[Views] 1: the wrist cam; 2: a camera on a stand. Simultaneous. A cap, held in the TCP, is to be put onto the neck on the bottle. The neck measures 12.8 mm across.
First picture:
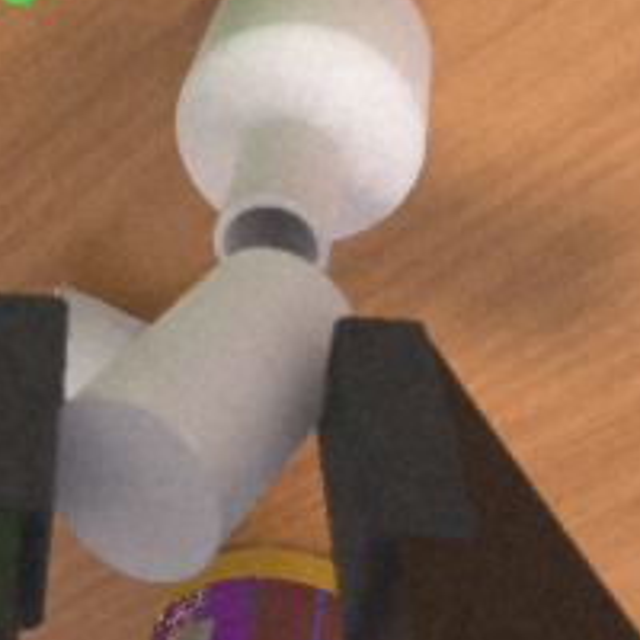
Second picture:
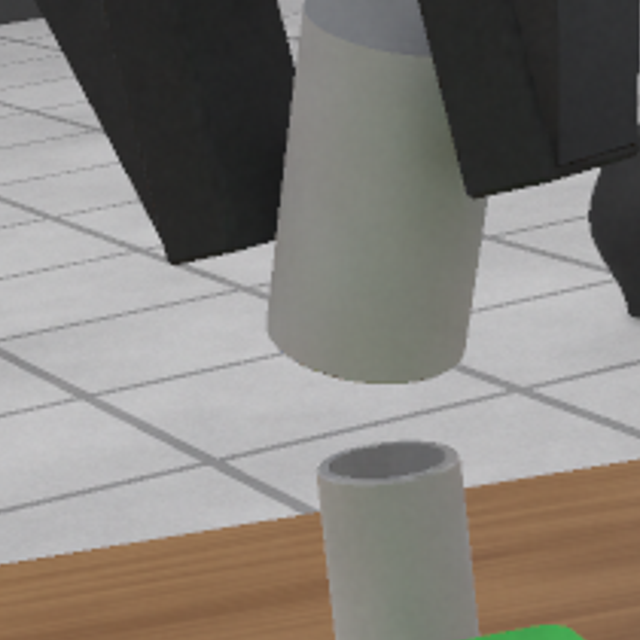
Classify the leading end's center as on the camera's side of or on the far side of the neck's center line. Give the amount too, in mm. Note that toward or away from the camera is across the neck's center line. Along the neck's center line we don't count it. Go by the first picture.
Far side, 2.2 mm
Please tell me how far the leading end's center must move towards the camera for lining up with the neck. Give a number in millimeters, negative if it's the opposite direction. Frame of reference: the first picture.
2.2
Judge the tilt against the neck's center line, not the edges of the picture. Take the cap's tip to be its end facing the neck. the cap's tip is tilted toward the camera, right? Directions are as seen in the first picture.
no
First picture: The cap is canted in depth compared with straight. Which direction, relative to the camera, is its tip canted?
Away from the camera
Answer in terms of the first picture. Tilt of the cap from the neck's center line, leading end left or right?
Right
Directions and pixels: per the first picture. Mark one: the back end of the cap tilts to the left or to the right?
left
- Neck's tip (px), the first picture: (270, 247)
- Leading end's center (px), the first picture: (280, 326)
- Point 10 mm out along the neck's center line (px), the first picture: (257, 299)
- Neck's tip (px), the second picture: (387, 460)
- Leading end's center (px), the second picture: (365, 337)
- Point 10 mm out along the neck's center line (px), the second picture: (375, 351)
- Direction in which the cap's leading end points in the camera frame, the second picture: [-0.10, 0.90, 0.42]
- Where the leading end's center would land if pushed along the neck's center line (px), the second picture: (378, 450)
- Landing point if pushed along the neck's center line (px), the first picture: (292, 269)
